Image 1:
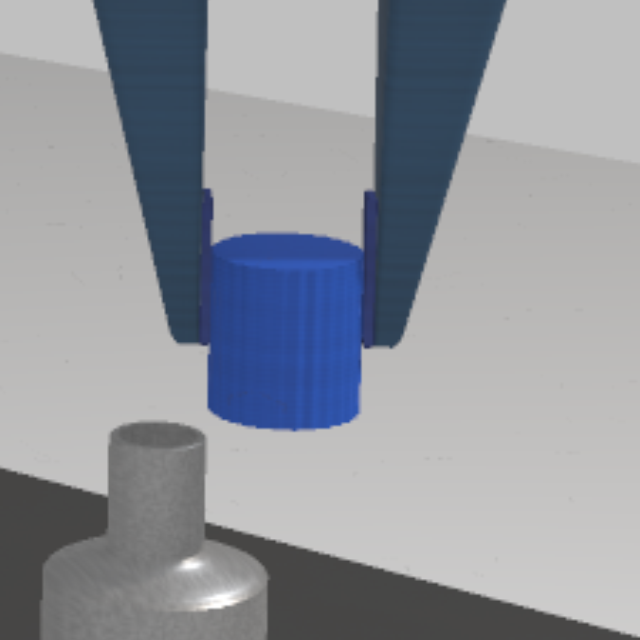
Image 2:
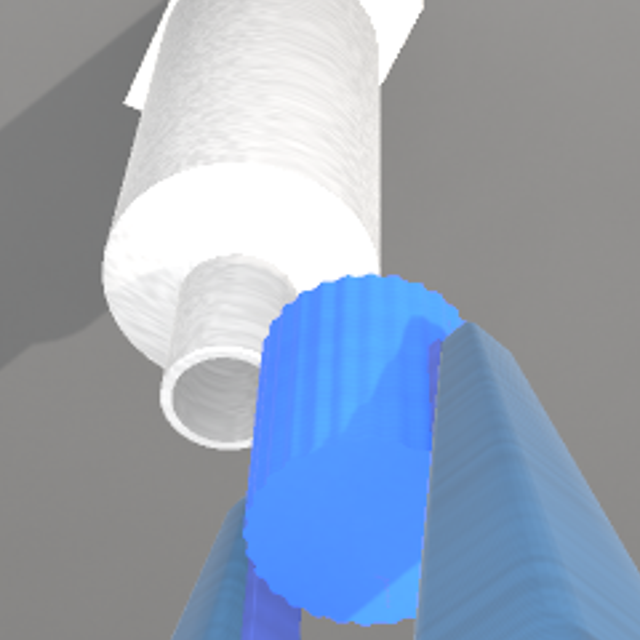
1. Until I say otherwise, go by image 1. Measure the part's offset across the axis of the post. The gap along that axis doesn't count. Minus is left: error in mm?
13.7 mm
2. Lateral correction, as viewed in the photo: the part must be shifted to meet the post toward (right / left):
Left
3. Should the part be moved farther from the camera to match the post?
Yes
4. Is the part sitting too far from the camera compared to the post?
No
